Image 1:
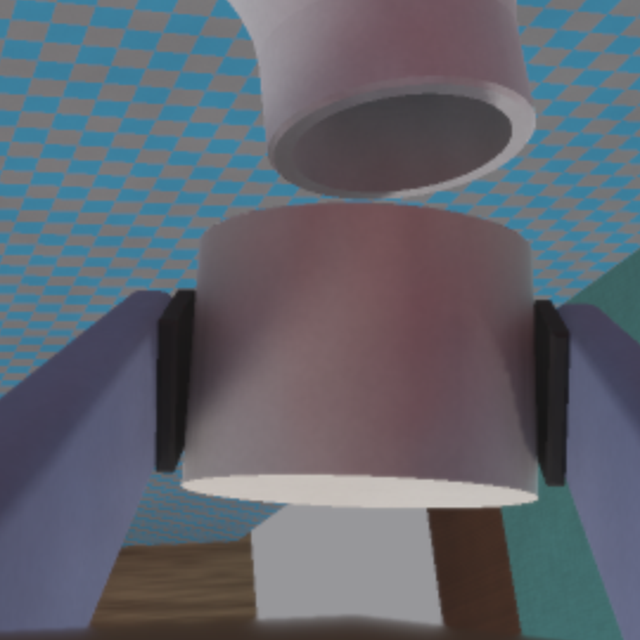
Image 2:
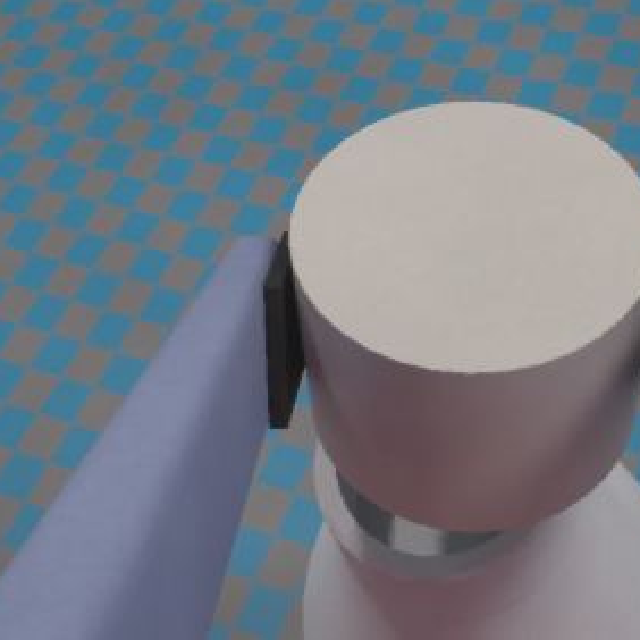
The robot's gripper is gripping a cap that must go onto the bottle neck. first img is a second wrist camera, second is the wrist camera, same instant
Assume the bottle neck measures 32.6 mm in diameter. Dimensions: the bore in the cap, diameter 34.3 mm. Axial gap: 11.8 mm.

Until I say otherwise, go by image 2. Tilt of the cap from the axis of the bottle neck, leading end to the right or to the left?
left
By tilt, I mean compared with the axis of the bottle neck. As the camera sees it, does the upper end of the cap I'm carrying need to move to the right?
No
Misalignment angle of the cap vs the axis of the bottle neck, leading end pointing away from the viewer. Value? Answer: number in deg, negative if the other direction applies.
-4
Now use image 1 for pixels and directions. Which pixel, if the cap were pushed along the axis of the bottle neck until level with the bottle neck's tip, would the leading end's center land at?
[353, 158]
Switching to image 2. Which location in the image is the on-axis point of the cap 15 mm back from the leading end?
[473, 300]
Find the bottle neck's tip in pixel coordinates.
[440, 449]
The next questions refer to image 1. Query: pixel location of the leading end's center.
[365, 248]
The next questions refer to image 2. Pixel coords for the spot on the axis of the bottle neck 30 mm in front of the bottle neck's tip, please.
[395, 317]
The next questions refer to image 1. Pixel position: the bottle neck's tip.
[402, 146]
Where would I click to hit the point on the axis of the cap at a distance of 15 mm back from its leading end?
[361, 377]
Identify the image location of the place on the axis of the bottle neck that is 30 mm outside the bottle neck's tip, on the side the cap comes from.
[438, 390]
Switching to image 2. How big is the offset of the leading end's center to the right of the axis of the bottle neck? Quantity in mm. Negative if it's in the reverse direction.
6
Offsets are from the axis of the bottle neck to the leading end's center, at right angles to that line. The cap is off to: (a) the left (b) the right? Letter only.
b
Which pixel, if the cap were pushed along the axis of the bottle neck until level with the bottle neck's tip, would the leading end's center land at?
[487, 432]
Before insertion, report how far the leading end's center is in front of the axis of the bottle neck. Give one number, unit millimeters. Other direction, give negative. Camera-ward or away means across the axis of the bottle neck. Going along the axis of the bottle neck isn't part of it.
0
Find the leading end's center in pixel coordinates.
[473, 383]
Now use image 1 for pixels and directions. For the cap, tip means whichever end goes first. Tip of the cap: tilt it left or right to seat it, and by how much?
Left by 9°
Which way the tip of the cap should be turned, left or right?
It should be turned to the left.
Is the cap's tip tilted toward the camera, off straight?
Yes.
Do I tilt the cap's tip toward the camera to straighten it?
No.
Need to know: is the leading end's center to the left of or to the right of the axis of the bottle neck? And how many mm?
6 mm left
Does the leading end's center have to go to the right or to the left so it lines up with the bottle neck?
right
